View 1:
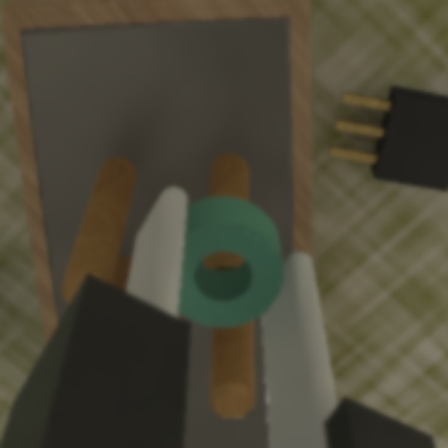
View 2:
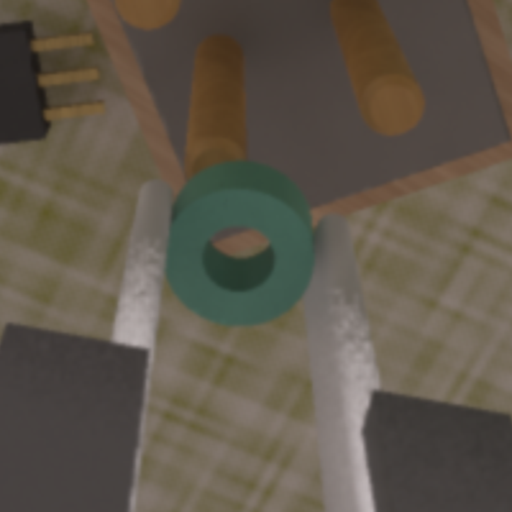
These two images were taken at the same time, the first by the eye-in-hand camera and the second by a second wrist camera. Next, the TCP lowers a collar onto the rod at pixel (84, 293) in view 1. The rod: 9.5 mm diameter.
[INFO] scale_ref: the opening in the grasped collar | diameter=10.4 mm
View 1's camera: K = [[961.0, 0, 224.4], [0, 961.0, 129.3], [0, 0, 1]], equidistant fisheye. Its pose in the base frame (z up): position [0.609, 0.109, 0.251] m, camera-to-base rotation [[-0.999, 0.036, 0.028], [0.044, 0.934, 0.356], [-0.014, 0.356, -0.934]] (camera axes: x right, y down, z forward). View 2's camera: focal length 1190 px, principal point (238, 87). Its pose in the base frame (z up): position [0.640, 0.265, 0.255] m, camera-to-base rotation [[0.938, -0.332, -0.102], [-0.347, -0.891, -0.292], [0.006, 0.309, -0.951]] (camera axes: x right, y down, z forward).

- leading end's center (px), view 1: (222, 247)
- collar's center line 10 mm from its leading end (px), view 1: (223, 273)
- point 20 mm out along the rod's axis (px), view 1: (68, 350)
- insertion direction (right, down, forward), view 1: [0.01, -0.36, 0.93]
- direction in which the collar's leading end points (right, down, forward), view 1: [-0.02, -0.36, 0.93]
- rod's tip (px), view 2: (393, 107)
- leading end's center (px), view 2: (240, 226)
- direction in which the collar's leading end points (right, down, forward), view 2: [0.03, -0.31, 0.95]
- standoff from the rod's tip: 1 mm
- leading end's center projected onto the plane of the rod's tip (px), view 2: (240, 224)
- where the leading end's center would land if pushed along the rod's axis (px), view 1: (222, 246)

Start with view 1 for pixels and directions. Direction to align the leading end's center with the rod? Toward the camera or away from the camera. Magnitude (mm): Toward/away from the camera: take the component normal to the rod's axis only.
16 mm away

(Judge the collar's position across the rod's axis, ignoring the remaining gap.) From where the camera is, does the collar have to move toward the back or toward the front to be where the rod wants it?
back

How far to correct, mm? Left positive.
25 mm

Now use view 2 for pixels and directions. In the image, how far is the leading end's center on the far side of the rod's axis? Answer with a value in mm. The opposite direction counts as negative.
14

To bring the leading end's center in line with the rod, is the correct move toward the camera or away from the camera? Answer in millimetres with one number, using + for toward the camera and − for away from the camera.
14
